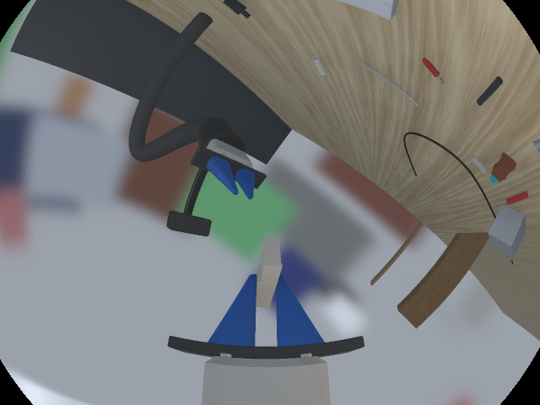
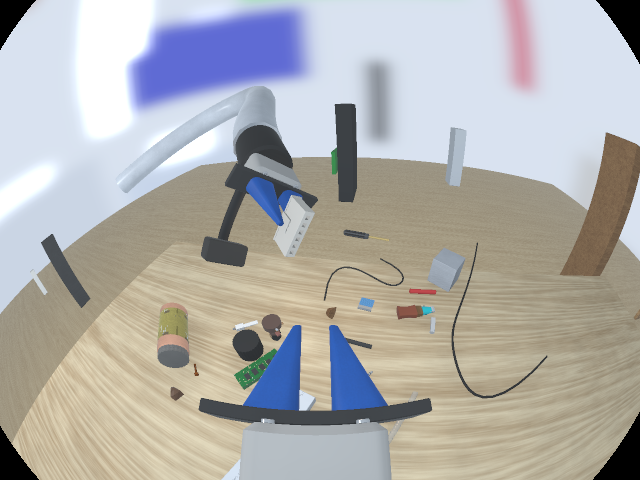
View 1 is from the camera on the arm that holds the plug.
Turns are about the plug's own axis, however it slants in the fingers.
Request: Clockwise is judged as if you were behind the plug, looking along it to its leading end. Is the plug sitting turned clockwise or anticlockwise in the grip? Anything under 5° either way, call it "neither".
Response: Clockwise
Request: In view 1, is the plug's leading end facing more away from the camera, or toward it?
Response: Away
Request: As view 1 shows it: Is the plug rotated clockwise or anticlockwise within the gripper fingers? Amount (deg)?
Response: 9° clockwise
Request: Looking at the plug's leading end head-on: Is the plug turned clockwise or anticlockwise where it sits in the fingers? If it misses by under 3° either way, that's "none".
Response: Anticlockwise
